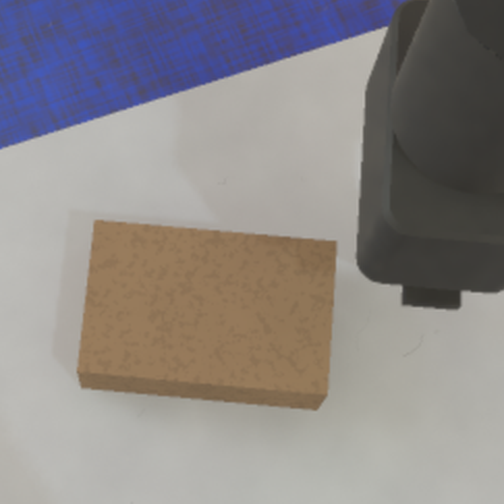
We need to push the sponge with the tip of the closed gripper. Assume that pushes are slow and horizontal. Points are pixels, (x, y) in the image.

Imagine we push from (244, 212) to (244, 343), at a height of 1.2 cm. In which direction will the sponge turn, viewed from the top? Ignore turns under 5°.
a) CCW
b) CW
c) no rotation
b
